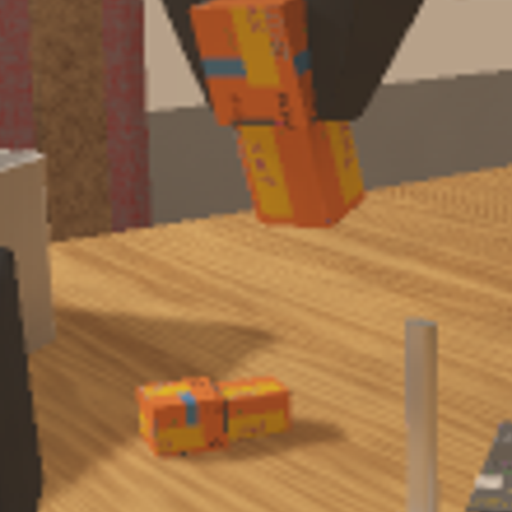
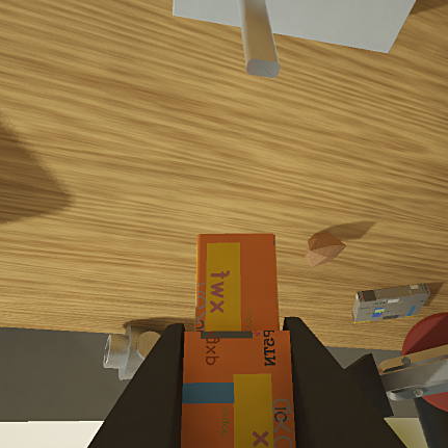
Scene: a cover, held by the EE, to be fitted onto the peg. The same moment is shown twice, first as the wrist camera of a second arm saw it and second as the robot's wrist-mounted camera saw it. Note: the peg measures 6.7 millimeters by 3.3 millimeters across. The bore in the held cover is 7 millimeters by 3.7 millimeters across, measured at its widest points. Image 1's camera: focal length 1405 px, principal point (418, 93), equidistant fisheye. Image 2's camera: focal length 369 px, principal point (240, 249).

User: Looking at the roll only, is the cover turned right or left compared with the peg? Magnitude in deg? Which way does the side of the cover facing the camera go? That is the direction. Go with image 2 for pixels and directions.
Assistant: 12° left
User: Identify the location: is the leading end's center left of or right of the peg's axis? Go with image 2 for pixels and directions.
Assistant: left
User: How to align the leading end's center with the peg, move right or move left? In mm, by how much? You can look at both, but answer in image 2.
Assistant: 9.5 mm right
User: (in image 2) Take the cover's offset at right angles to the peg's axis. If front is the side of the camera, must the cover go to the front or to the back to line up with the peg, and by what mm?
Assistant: To the front, 23.1 mm.
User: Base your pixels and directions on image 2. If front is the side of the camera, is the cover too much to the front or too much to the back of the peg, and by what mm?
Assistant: Too much to the back, 23.1 mm.
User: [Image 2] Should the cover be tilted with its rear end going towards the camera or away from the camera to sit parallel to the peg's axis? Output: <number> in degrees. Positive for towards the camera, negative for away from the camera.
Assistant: 15
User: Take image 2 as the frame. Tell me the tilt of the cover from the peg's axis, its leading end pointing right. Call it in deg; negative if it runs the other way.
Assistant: 4
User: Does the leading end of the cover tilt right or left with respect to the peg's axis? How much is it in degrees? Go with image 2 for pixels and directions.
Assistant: 4° right
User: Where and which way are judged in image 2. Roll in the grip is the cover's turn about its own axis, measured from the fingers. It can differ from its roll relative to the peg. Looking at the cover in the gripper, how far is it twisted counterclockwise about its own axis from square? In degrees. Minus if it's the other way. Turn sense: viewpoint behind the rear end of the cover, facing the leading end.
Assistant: 0
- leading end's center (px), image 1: (312, 211)
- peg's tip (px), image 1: (420, 322)
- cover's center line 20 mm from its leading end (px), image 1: (286, 104)
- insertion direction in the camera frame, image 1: [0.01, 0.99, 0.13]
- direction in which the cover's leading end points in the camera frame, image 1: [0.19, 0.93, 0.32]
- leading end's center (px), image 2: (236, 243)
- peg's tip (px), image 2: (263, 68)
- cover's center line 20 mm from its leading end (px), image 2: (237, 338)
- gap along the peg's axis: 25.3 mm
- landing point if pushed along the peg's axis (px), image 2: (230, 160)
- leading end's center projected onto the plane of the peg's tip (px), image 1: (316, 350)
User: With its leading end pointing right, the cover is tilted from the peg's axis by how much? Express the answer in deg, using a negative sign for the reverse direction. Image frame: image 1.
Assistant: 11
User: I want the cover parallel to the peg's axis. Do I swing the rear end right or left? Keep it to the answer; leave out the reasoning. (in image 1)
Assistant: right
